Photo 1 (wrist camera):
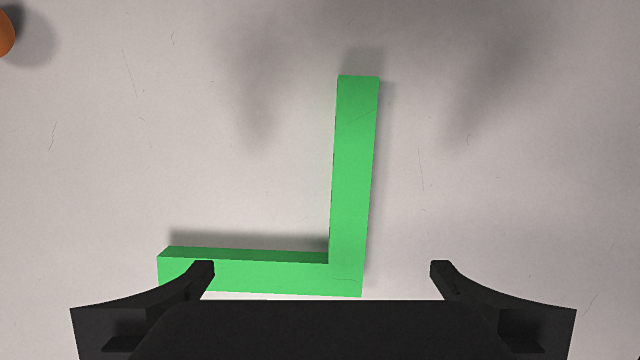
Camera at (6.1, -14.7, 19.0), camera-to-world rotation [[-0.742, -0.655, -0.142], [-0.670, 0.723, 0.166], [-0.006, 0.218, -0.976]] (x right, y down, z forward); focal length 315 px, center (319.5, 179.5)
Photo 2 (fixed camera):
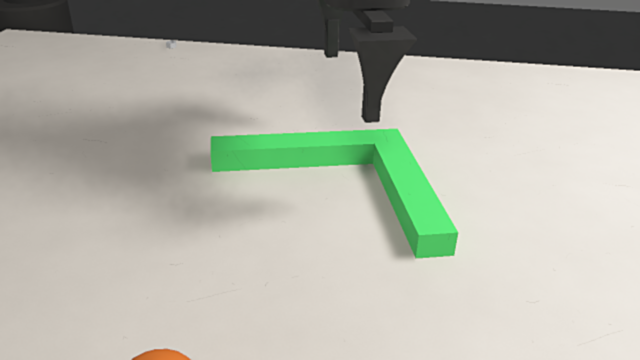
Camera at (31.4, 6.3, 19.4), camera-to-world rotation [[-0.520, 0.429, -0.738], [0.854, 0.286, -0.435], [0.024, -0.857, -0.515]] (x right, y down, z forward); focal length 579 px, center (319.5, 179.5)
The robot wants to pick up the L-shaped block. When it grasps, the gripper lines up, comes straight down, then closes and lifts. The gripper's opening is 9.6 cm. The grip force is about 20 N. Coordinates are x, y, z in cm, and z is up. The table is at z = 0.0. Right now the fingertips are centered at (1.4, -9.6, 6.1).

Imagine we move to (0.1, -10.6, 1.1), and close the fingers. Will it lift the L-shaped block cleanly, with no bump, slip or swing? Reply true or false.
true

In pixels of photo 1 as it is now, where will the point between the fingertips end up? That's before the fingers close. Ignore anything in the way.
(349, 229)

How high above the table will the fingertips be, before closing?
1.1 cm
